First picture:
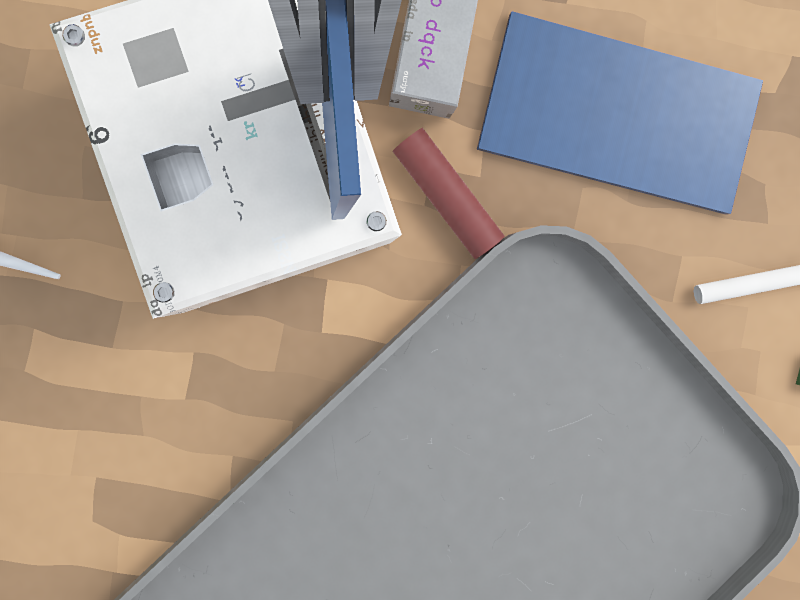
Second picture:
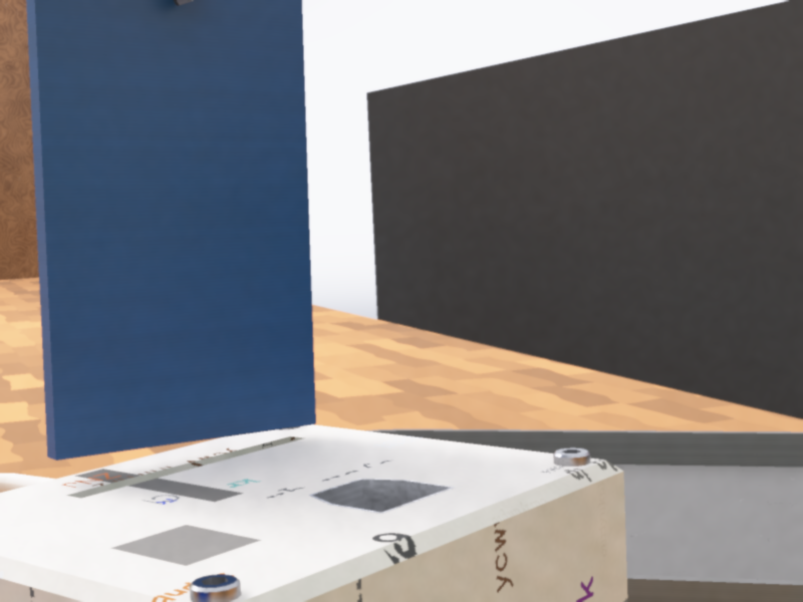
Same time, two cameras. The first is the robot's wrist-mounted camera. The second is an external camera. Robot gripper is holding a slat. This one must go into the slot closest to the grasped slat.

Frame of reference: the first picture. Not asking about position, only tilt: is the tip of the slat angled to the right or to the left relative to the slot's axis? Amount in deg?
1° left
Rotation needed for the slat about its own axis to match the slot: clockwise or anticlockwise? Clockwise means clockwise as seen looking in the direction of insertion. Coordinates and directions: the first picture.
anticlockwise
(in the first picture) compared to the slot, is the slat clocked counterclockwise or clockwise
clockwise
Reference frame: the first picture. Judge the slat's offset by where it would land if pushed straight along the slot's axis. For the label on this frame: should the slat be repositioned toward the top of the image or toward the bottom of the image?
Top
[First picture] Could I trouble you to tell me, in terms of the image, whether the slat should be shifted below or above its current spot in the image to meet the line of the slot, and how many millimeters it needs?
Above, 1.2 mm
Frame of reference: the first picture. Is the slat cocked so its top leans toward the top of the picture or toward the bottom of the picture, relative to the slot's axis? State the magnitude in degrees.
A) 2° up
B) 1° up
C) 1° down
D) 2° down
D
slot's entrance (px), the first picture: [313, 130]
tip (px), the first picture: [330, 133]
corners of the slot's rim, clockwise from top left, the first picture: [278, 49], [291, 45], [347, 210], [334, 214]
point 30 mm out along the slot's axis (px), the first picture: [310, 106]
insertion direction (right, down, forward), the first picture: [-0.08, -0.02, 1.00]
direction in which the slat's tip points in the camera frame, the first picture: [-0.10, -0.05, 0.99]
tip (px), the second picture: [189, 440]
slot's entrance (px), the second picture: [195, 464]
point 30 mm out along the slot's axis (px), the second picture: [183, 273]
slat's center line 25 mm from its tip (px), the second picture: [183, 284]
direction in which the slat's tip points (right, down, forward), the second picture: [0.03, 1.00, 0.06]
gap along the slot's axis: 2.9 mm
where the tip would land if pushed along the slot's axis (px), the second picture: [190, 458]
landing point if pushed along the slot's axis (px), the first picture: [330, 135]
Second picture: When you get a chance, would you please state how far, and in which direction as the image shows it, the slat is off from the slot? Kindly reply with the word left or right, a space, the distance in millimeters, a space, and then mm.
left 0.6 mm
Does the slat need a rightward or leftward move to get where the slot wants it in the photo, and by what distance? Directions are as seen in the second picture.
Rightward, 0.6 mm
